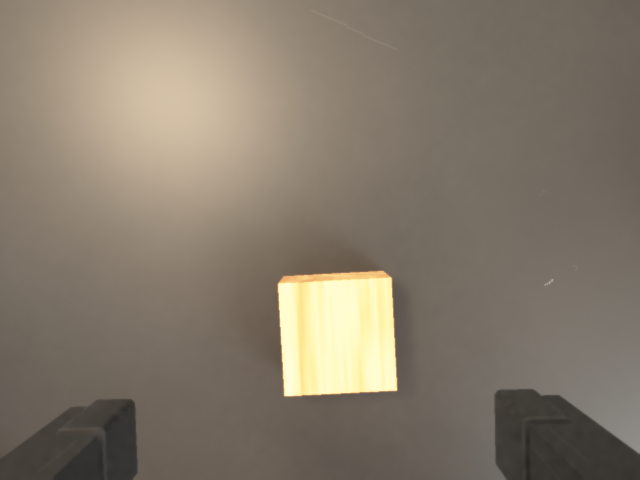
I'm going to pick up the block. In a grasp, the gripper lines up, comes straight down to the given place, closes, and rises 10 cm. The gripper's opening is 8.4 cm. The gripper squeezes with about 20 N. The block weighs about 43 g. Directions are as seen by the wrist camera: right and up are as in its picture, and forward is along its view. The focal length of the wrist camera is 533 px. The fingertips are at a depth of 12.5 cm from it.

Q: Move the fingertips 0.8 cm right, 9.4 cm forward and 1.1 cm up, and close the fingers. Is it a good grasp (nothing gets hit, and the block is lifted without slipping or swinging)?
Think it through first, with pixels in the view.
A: Open fingertips: (235, 326) and (439, 321)
Their height above the table: 3.9 cm
Way in: clear.
Between the pads: nothing. They close 0.9 cm short of it.
Answer: No.

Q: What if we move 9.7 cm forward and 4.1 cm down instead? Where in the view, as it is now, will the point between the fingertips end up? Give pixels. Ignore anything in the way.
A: (317, 447)
